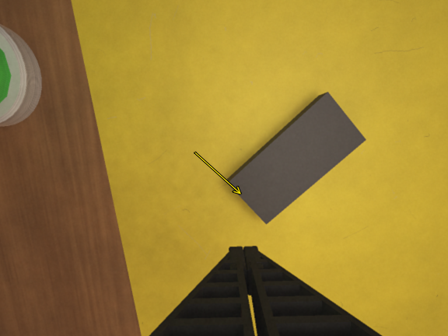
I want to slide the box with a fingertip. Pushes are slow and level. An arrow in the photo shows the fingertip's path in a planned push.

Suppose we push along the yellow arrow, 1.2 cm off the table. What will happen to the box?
It slides, and turns counterclockwise by about 20° (seen from above).
